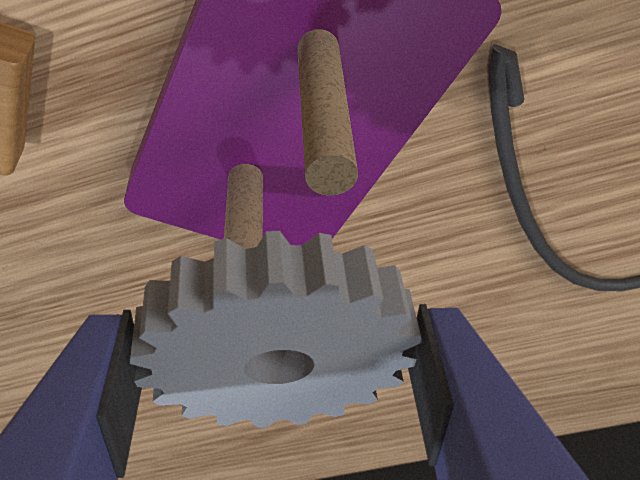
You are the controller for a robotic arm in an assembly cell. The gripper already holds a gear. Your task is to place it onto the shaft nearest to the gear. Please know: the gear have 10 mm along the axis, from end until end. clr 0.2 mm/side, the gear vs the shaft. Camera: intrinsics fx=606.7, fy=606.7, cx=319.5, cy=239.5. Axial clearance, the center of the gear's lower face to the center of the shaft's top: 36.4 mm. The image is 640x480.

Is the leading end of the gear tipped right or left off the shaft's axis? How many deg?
Left, 2°

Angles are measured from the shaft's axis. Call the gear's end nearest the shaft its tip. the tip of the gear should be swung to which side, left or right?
right

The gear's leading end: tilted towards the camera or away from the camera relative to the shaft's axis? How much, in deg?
Towards, 3°

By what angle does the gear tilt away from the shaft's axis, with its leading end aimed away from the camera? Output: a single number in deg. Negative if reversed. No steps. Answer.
-3

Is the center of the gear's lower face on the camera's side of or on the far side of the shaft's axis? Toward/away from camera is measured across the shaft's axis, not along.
Far side

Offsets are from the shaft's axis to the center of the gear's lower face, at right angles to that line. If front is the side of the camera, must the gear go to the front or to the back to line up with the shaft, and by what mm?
To the front, 2.5 mm.

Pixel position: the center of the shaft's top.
[331, 176]

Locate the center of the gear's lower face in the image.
[276, 320]

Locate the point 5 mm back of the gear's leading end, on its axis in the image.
[278, 343]

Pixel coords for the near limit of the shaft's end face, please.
[331, 155]

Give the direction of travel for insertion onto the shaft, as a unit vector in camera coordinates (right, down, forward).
[-0.06, -0.73, 0.68]

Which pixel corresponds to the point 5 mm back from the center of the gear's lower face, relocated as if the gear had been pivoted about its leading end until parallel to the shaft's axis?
[276, 342]

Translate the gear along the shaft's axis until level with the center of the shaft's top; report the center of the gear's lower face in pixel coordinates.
[275, 187]

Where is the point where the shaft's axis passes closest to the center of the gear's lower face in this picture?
[345, 307]
